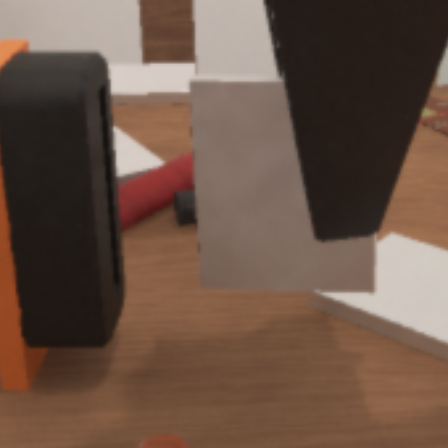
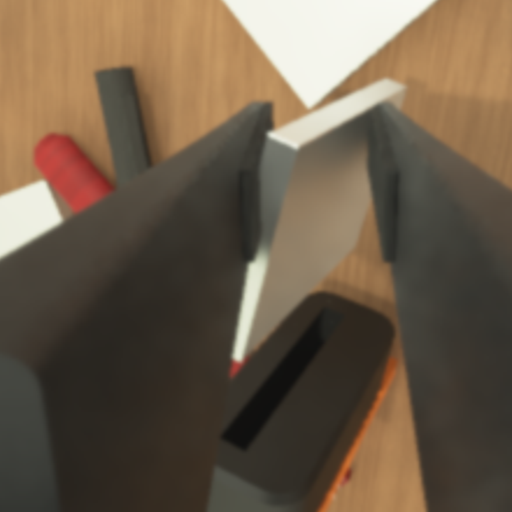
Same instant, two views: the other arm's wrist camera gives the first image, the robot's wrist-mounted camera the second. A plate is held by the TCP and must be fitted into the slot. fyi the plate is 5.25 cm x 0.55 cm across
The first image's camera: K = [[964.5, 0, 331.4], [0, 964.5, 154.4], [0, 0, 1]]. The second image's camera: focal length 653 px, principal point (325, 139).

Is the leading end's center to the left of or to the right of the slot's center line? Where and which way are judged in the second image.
left
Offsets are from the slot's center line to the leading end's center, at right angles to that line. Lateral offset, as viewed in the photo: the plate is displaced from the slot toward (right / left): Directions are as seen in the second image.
Left
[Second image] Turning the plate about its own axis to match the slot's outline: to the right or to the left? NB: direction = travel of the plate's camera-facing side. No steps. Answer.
right
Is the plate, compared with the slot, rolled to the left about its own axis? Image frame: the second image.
yes
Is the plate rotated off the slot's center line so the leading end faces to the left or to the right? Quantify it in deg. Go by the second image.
3.6° left
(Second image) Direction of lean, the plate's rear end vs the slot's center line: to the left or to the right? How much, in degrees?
3.6° right
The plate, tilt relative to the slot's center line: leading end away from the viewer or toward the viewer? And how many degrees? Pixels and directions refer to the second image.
2.6° away
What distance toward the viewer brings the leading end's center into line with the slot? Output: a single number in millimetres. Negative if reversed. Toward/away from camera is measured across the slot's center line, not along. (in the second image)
-0.7
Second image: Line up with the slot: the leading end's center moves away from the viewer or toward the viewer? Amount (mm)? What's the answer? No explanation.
0.7 mm away
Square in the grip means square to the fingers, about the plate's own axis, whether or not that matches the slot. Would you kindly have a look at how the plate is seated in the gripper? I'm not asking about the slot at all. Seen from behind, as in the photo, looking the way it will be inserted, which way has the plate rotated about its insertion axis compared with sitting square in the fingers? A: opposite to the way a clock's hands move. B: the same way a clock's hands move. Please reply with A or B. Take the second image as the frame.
B
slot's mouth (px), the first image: (110, 193)
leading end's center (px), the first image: (196, 184)
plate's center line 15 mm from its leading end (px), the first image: (259, 185)
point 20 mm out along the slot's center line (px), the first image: (194, 194)
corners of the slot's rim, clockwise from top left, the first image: (104, 82), (120, 284), (115, 297), (98, 90)
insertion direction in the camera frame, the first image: [-1.00, -0.01, -0.01]
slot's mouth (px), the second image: (291, 367)
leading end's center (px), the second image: (296, 289)
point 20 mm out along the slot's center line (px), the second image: (308, 291)
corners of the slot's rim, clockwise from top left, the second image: (324, 306), (345, 315), (245, 452), (218, 437)
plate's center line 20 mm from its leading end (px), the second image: (319, 209)
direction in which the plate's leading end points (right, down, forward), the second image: [-0.25, 0.89, 0.37]
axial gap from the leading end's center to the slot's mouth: 20.2 mm
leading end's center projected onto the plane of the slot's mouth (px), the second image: (279, 366)
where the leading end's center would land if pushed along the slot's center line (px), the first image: (111, 183)
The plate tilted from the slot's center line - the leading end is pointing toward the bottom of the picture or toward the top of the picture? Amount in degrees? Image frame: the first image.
0.5° up
